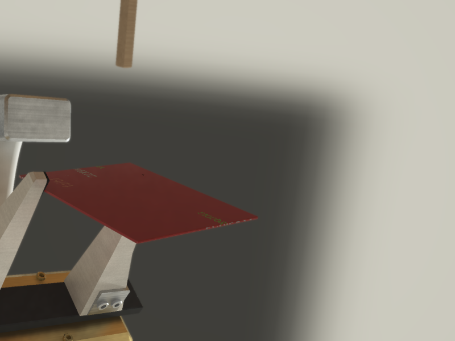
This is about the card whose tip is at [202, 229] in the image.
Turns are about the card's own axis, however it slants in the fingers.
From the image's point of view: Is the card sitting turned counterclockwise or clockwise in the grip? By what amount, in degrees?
8° counterclockwise
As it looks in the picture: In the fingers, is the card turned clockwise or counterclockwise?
Counterclockwise
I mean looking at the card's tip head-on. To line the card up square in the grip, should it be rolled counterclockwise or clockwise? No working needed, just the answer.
Clockwise
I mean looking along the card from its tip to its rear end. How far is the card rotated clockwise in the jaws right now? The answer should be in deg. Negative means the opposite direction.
-8
